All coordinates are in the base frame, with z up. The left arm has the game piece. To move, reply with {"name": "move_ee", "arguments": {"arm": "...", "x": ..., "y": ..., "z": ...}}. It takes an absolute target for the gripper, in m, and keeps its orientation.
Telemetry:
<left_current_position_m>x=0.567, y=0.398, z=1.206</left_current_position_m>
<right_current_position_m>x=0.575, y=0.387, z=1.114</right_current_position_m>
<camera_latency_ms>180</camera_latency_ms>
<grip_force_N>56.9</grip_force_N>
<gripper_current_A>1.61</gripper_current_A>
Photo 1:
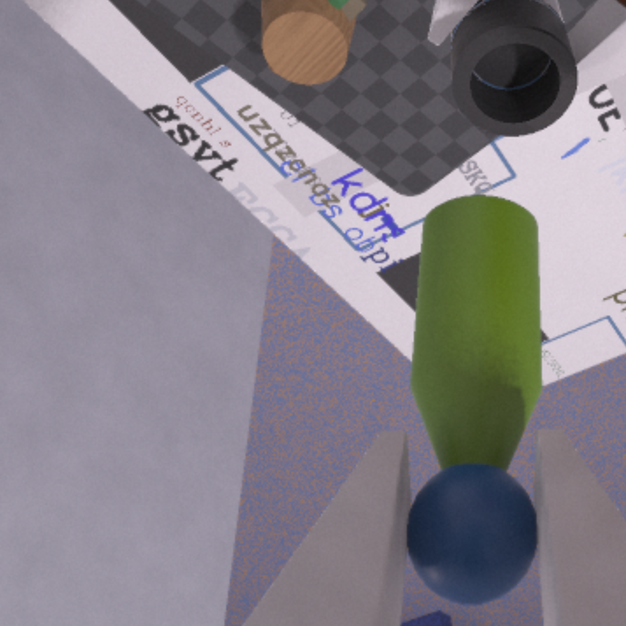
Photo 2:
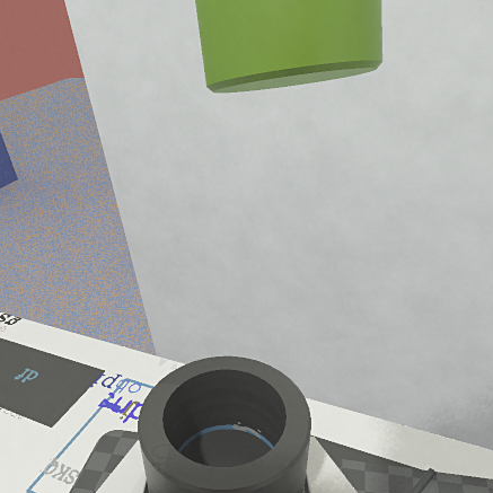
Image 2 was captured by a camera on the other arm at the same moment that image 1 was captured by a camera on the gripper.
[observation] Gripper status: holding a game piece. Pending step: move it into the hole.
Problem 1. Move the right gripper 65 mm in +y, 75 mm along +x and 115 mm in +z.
{"name": "move_ee", "arguments": {"arm": "right", "x": 0.650, "y": 0.452, "z": 1.229}}

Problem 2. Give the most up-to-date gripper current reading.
1.61 A
